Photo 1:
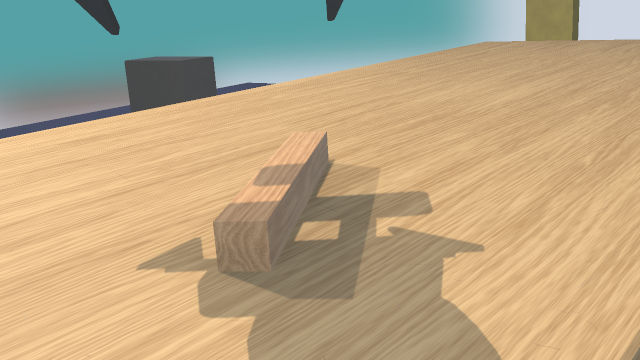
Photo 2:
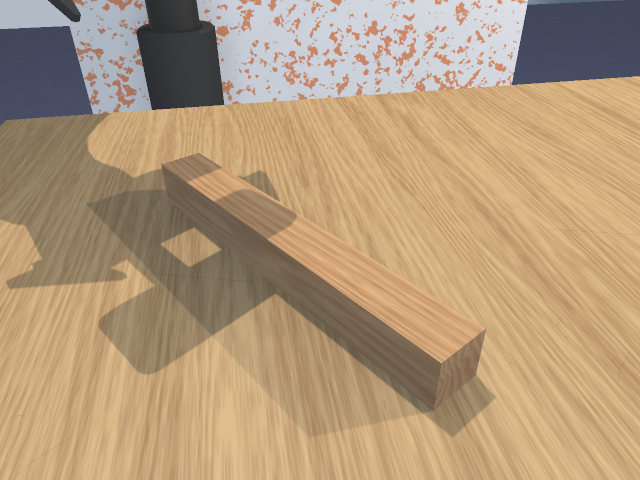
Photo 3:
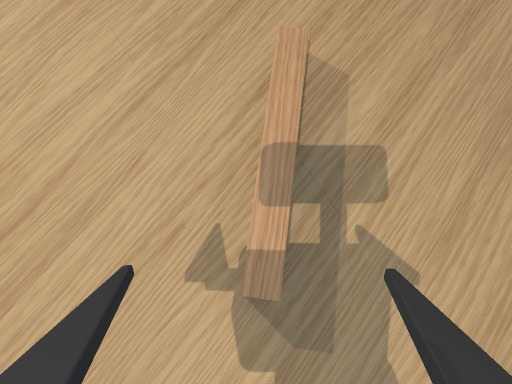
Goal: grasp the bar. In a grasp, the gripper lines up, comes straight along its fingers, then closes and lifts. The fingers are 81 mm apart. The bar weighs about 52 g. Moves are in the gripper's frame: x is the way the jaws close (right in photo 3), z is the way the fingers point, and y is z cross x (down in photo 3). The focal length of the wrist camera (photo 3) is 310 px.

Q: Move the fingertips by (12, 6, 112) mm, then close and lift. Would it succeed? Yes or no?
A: Yes

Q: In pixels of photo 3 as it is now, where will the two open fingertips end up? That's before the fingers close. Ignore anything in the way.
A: (215, 154) and (340, 155)

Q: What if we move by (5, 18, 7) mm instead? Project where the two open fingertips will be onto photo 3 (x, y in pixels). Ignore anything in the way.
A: (163, 291) and (382, 294)

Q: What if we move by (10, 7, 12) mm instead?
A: (176, 261) and (396, 264)

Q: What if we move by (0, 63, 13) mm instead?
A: (169, 352) and (346, 355)

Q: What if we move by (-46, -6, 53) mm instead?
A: (72, 179) and (246, 181)
